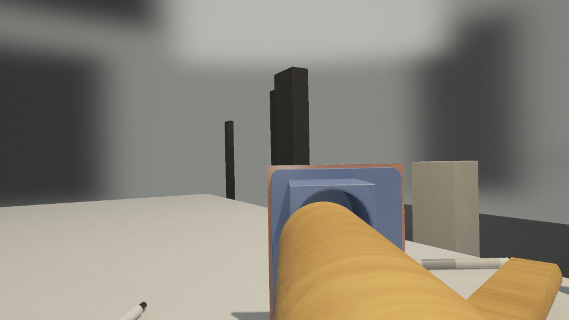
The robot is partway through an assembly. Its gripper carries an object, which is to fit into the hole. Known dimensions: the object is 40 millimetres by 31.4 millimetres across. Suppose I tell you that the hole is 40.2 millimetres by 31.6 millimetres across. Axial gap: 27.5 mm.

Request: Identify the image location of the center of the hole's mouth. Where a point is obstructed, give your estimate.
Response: (333, 228)

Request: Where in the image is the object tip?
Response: (323, 245)

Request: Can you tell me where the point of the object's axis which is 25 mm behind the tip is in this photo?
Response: (330, 261)

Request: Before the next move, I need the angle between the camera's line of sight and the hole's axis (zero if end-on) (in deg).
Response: 13°

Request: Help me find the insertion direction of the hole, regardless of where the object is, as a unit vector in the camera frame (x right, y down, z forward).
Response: [0.00, 0.00, 1.00]

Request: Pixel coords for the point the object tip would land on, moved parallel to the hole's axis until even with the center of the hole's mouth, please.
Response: (317, 233)

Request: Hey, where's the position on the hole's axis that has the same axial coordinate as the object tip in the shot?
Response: (341, 239)

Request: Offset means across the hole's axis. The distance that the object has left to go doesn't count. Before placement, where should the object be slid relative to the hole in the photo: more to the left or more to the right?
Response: It should be slid more to the right.

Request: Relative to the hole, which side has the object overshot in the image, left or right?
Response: Left

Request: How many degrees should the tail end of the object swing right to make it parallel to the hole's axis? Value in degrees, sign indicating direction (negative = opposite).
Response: 0

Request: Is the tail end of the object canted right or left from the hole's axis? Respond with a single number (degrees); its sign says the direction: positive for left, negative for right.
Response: 0

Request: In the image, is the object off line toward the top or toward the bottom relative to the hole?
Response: Toward the bottom

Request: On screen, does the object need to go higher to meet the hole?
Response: Yes
